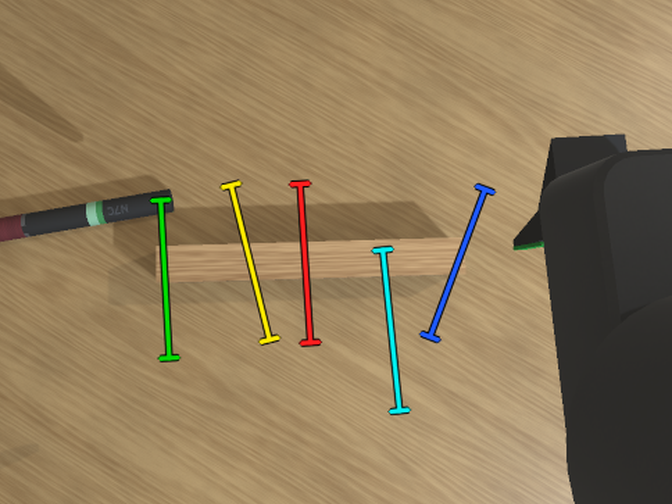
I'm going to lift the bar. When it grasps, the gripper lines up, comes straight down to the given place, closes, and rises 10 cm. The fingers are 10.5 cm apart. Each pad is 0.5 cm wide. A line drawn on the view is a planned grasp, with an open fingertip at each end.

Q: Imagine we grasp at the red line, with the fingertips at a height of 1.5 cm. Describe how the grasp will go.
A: It's held firmly, and lifts cleanly.
